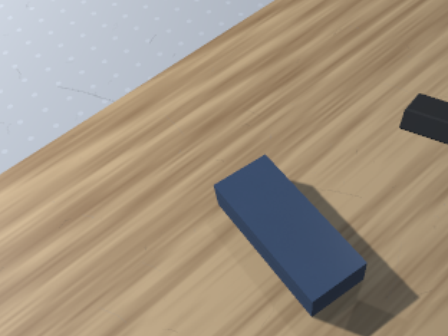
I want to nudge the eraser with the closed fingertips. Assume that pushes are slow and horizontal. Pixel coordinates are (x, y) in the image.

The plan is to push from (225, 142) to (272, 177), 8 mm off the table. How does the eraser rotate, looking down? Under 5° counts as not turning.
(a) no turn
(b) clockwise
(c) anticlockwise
b
